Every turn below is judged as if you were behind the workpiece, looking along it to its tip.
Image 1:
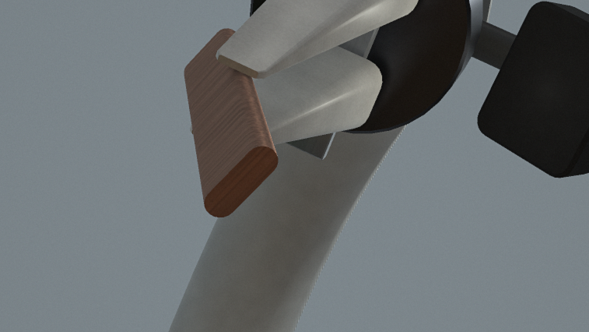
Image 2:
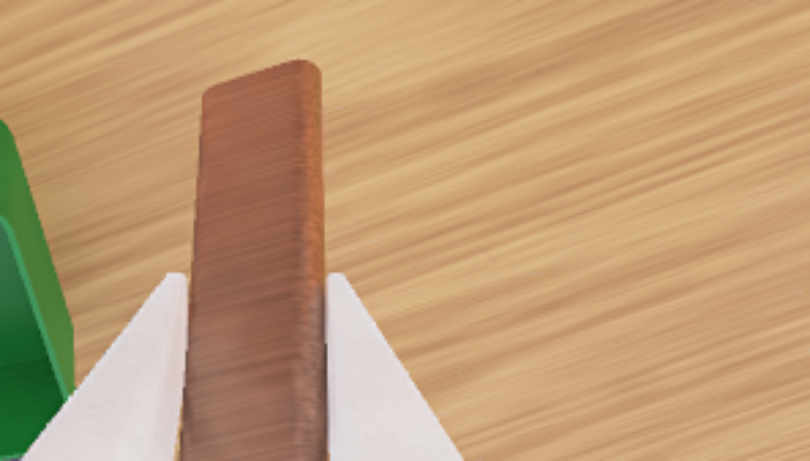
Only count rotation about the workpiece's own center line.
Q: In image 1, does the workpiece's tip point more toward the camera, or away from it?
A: toward
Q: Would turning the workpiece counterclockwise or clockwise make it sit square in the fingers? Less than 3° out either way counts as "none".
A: clockwise
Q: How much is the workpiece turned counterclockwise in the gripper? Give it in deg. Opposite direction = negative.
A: 23.4
